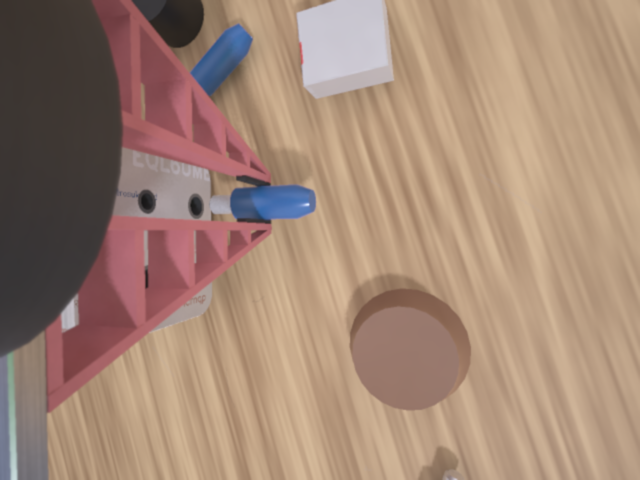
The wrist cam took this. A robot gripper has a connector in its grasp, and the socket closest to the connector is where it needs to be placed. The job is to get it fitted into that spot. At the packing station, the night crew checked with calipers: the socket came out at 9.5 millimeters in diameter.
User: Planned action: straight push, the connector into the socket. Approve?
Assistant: Yes. It's lined up and straight, so slide it straight in.
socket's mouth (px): (196, 206)
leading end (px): (213, 204)
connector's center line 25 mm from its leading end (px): (259, 203)
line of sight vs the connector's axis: 56°
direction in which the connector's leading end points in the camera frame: [-0.94, 0.00, 0.34]
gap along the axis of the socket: 9.3 mm
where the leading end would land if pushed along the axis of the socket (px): (196, 205)
